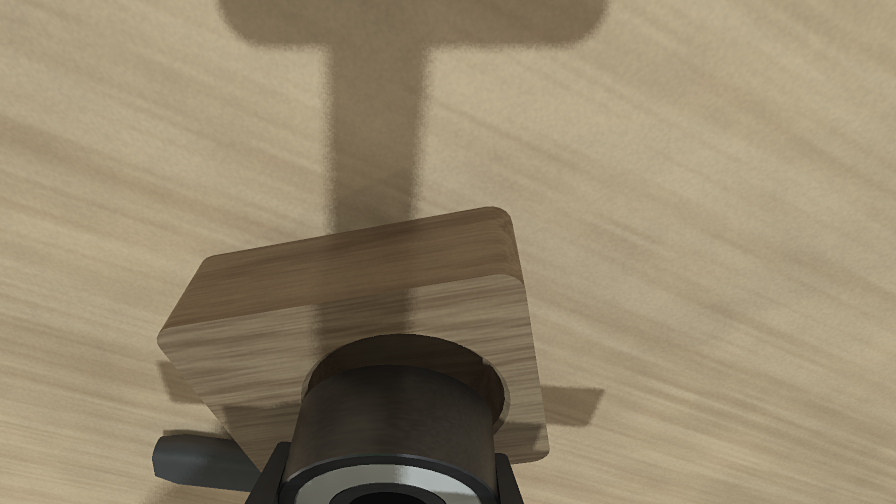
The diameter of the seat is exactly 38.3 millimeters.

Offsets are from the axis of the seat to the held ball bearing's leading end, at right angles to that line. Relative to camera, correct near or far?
Near
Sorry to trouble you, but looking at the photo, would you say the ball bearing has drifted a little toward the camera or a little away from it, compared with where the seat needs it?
away
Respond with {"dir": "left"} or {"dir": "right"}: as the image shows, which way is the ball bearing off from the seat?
{"dir": "left"}
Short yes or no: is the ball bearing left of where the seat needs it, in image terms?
Yes
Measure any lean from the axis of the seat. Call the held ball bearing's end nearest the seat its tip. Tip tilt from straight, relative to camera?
2° toward the camera.
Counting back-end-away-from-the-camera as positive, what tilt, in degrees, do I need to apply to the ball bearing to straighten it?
-2 degrees
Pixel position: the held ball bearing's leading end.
[396, 425]
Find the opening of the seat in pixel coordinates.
[406, 406]
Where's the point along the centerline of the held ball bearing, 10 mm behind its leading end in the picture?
[392, 474]
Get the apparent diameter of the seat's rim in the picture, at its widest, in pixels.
199 px
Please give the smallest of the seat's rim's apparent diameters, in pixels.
121 px
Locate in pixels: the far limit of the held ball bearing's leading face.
[393, 472]
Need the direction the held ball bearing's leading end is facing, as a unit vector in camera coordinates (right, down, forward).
[0.00, -0.63, 0.77]
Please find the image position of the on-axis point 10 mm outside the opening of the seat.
[403, 453]
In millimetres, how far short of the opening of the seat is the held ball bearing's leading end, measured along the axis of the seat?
1.0 mm
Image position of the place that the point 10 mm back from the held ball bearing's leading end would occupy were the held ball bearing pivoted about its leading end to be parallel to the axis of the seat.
[392, 473]
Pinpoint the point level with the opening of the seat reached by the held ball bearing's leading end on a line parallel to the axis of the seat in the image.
[397, 420]
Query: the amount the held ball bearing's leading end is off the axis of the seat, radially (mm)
5.1 mm
